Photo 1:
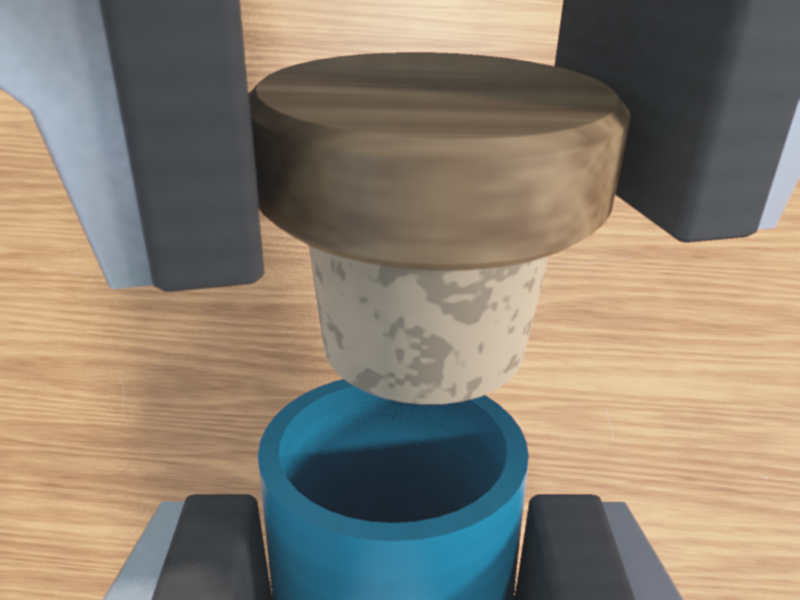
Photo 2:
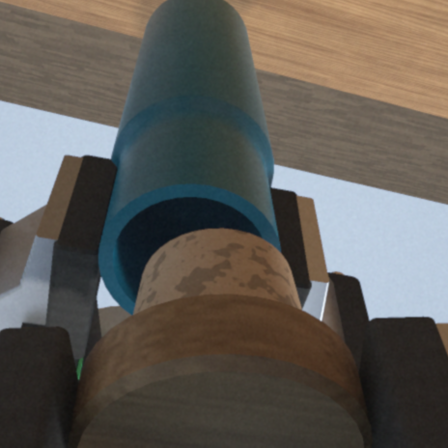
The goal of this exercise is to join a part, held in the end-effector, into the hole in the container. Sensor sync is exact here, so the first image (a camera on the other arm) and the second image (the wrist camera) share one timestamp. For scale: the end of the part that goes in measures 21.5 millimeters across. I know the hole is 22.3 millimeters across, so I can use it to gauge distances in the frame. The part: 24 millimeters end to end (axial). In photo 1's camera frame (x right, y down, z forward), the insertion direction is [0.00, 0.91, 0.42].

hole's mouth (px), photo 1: (393, 441)
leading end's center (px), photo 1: (423, 340)
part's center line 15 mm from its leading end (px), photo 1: (430, 196)
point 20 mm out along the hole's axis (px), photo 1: (393, 251)
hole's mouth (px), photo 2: (190, 262)
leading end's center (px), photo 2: (217, 286)
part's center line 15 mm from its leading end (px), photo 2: (219, 384)
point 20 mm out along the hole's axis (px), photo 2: (187, 366)
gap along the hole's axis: 9.3 mm
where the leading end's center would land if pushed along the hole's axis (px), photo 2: (215, 245)
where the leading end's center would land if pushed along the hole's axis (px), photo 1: (421, 419)
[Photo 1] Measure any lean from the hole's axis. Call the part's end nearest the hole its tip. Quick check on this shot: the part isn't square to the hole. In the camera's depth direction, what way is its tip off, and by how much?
Away from the camera, 5.7°
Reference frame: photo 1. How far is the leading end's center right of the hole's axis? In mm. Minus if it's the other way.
2.9
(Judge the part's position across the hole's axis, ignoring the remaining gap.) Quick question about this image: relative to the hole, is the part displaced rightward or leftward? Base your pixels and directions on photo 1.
It's displaced rightward.
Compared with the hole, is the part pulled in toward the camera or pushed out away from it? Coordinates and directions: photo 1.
Pushed out
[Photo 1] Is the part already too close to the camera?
No
